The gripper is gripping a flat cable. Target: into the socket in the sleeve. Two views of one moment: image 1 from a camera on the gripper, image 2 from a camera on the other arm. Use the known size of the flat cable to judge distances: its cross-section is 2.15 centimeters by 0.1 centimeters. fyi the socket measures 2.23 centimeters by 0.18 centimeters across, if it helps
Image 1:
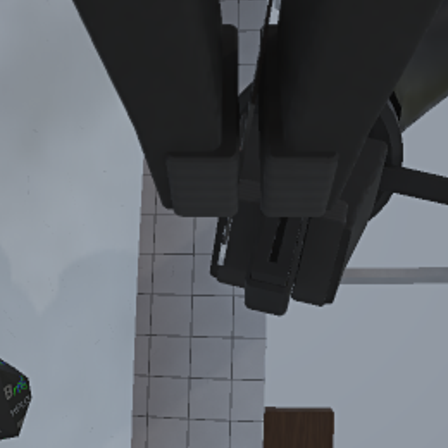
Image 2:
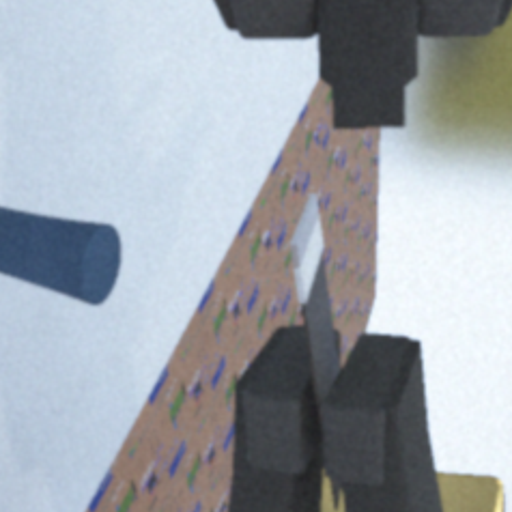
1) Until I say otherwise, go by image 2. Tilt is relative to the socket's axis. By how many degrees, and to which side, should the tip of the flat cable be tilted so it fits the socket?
6° to the right
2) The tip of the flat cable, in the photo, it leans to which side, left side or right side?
left
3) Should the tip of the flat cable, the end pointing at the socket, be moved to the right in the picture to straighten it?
Yes
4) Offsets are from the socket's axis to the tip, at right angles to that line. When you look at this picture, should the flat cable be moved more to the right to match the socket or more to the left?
right
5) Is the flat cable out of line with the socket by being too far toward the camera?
No
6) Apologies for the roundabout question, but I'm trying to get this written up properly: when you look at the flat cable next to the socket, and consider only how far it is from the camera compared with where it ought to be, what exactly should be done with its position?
Move it closer to the camera
